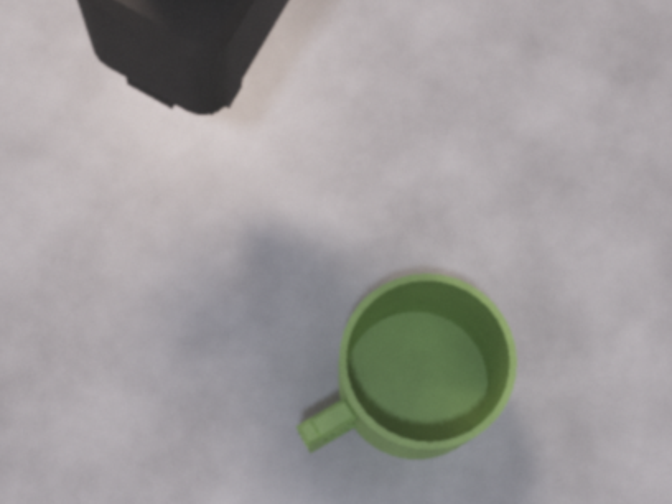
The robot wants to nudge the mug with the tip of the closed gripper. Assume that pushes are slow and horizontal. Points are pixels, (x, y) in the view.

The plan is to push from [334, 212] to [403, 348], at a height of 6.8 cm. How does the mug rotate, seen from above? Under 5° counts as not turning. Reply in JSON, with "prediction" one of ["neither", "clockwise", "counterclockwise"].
{"prediction": "neither"}
